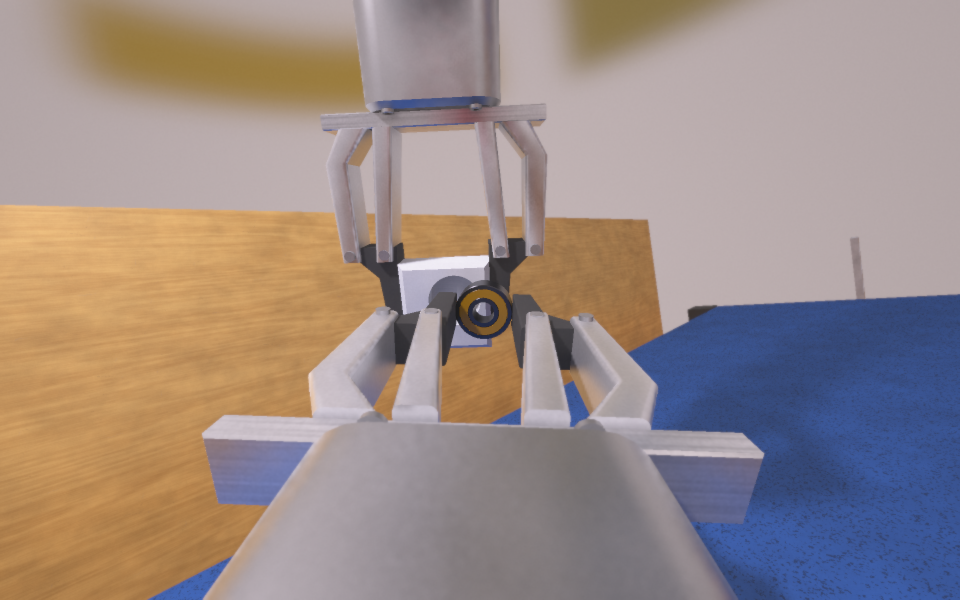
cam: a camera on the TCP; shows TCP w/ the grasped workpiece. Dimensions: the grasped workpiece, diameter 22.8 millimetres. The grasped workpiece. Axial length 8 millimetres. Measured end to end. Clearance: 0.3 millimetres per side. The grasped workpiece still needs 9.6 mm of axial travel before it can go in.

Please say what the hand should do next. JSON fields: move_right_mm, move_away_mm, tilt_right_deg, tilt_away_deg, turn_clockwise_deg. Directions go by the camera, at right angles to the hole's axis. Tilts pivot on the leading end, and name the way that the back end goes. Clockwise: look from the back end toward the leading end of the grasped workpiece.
{"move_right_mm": -13.5, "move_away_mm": 2.5, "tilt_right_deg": 6, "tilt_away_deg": 0, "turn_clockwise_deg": 0}
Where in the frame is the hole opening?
(454, 300)
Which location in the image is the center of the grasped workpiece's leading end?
(485, 306)
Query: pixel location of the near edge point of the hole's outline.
(457, 275)
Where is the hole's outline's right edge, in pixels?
(480, 304)
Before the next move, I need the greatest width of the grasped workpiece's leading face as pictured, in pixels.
54
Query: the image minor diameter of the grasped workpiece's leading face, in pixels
51
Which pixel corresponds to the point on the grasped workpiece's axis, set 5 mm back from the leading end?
(484, 310)
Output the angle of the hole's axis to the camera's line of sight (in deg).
19
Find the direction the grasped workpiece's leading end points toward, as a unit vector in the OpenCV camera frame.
[0.11, -0.29, 0.95]
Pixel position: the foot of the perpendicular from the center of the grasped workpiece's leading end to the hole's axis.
(452, 307)
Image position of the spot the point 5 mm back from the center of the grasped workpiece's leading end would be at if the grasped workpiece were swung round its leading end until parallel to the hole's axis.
(485, 310)
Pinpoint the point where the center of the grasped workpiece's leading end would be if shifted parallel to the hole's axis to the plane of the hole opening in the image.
(485, 299)
